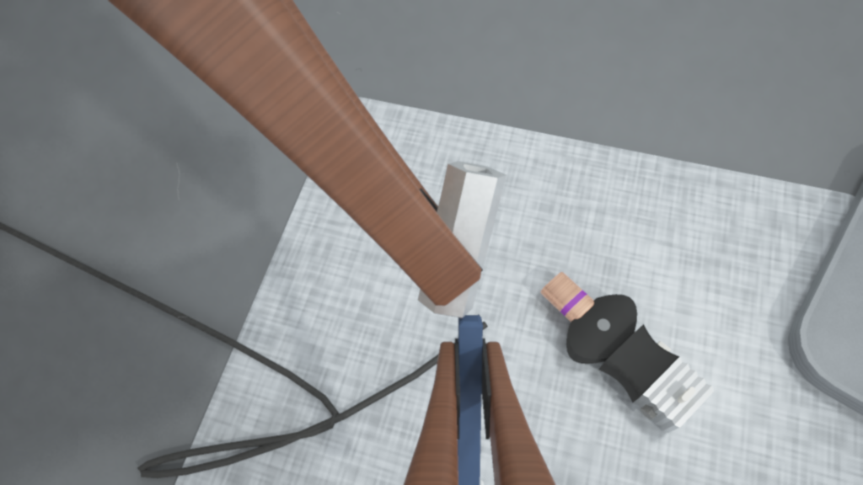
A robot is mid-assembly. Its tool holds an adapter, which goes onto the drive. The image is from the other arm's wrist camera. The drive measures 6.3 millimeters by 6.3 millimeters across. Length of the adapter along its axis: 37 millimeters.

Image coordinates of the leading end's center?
[445, 305]
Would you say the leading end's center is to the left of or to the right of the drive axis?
Left
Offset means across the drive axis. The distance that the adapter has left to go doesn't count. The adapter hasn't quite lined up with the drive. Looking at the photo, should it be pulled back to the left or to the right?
It should be pulled back to the right.
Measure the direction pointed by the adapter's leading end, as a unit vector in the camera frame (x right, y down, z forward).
[-0.20, 0.93, 0.30]
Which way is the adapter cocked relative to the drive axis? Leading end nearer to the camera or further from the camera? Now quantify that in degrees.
0°
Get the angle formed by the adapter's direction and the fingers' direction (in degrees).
50°
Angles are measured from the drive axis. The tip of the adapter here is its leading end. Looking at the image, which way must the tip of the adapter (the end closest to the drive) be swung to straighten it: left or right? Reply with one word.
right
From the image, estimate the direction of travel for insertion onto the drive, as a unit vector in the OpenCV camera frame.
[0.01, 0.95, 0.30]
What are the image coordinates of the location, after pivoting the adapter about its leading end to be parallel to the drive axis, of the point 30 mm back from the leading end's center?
[444, 194]
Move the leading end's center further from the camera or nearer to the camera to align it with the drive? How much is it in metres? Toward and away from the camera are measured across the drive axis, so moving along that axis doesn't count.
Nearer, 0.0001 m
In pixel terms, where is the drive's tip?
[470, 318]
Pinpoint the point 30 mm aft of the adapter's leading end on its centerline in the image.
[470, 197]
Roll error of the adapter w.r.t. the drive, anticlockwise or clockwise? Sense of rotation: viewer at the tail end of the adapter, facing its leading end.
Anticlockwise
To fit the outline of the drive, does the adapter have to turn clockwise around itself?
Yes
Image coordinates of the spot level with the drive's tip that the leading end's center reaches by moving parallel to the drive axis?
[445, 317]
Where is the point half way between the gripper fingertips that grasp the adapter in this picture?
[456, 277]
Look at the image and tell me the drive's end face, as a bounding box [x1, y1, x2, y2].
[460, 313, 480, 322]
